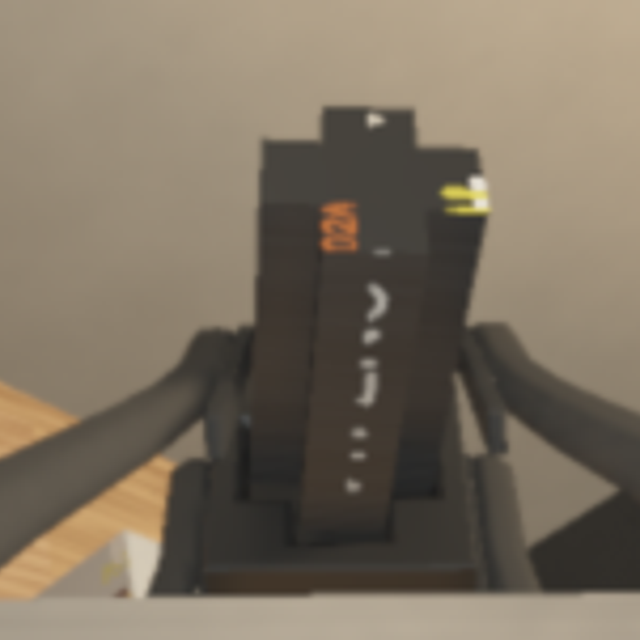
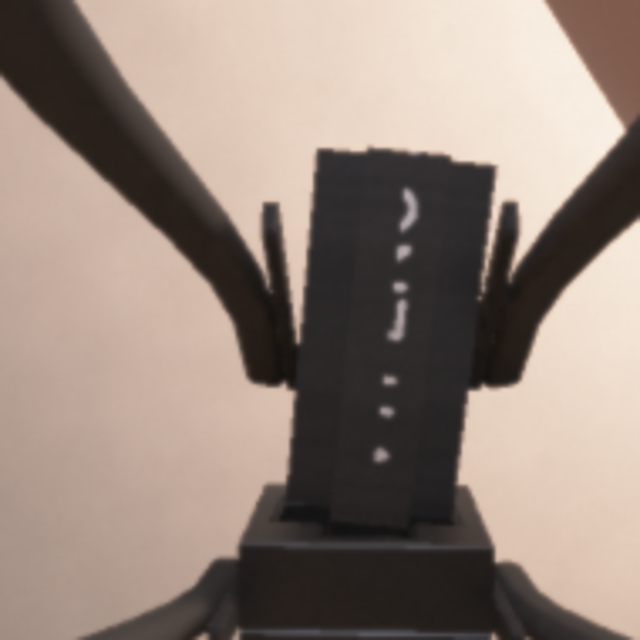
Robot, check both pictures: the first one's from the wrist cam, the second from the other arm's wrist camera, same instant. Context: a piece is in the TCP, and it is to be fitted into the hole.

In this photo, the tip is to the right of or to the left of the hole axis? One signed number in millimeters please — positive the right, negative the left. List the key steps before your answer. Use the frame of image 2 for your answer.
Tip at (368, 501), hole at (366, 510)
Gap along the axis ≈ 1.6 mm
Pushed straight in, it lands at (368, 511)
Its miss has a component of 2.2 px to the right
Scale that way ≈ 6.51 px/mm
Offset = 2.2 / 6.51 = 0.3 mm
Answer: 0.3
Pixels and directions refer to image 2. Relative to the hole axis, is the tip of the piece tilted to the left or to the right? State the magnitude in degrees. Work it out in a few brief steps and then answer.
Tip at (368, 501)
50 mm back along its center line: (405, 162)
If it were straight, that would be at (371, 161)
The difference has a component of 33.2 px to the right
At about 7.05 px/mm, that's 33.2 / 7.05 = 4.7 mm
Its back end leans asin(4.7 / 50) = 5° that way, so its tip points to the left
Answer: 5 deg left
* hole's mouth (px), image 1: (338, 455)
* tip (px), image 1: (340, 453)
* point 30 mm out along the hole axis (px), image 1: (331, 306)
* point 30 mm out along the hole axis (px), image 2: (368, 314)
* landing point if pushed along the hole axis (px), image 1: (340, 460)
